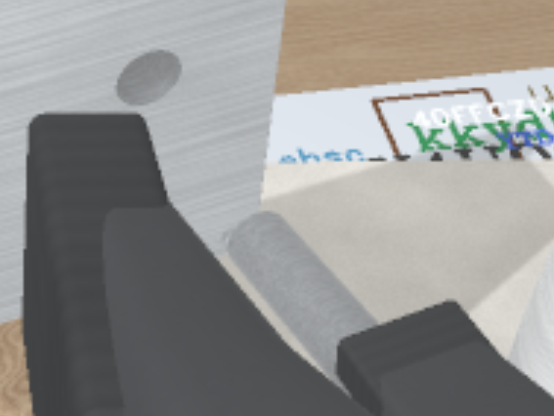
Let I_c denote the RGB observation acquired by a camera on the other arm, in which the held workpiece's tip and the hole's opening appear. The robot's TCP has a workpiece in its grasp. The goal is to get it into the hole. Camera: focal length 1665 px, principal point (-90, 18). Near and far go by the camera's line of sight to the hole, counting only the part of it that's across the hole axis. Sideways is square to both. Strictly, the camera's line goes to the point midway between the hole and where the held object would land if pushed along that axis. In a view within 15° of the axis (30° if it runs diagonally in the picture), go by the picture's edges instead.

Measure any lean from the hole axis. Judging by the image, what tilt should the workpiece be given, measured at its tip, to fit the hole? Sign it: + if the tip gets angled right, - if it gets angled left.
4.8°
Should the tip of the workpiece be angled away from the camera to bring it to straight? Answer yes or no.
no
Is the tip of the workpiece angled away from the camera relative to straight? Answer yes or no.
yes
